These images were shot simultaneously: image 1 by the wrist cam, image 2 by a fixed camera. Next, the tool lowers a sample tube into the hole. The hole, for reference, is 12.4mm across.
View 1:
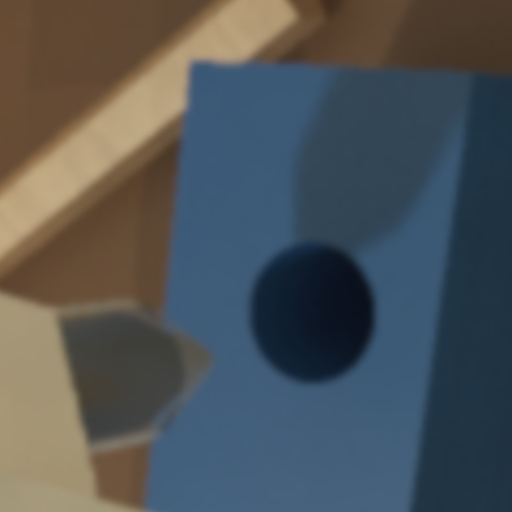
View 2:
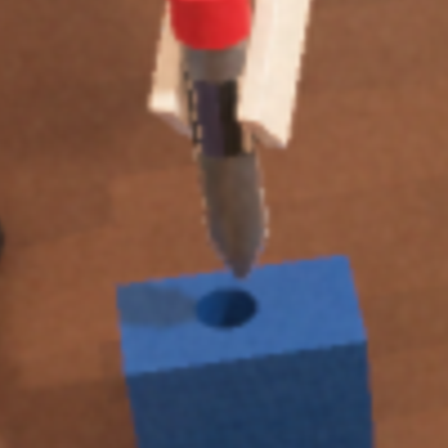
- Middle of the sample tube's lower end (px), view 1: (198, 360)
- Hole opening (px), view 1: (310, 313)
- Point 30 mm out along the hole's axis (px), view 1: (100, 342)
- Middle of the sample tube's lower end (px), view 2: (242, 277)
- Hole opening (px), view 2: (226, 308)
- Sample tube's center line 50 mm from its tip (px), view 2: (216, 63)
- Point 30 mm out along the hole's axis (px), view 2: (210, 189)
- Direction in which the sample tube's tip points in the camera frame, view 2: [-0.03, 0.73, 0.68]
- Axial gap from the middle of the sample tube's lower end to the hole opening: 10.8 mm
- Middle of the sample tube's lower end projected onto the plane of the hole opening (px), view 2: (247, 318)
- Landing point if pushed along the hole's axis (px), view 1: (266, 349)
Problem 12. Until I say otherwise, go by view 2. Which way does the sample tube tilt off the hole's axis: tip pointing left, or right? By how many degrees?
0.0 deg
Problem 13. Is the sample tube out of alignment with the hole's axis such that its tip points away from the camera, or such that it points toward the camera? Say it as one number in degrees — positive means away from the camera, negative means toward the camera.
0.0
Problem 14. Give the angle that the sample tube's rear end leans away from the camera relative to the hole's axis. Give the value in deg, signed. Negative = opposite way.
0.0
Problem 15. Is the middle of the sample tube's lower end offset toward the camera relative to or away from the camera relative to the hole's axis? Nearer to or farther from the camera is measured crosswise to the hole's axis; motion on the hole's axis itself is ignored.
Toward
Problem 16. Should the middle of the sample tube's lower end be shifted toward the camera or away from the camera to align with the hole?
Away
